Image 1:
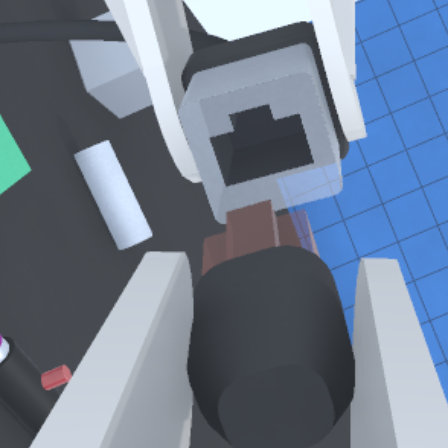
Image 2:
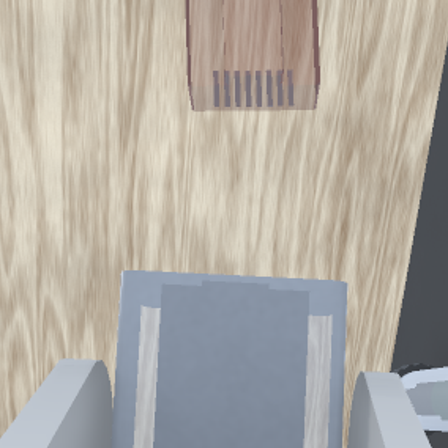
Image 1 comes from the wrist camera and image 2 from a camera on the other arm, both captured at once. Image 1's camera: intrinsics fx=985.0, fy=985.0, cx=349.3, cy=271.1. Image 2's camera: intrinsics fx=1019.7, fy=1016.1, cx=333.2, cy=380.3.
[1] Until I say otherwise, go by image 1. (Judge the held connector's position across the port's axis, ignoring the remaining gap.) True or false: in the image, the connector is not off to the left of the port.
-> True
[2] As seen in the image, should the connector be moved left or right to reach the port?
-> Left
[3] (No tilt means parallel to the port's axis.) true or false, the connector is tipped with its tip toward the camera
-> false
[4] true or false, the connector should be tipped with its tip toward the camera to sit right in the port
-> true
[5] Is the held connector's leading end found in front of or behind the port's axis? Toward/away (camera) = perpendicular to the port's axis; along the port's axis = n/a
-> Behind
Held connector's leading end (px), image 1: (263, 248)
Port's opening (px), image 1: (262, 150)
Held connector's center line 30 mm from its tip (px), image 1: (274, 386)
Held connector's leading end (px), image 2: (254, 98)
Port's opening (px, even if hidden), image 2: (236, 295)
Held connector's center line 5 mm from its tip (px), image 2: (252, 45)
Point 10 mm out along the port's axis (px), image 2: (242, 179)
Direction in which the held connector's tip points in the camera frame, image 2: [0.04, 0.99, -0.09]
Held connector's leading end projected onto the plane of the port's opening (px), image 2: (245, 306)
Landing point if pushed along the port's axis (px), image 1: (269, 188)
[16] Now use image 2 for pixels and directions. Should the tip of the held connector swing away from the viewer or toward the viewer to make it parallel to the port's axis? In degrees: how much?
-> 0°
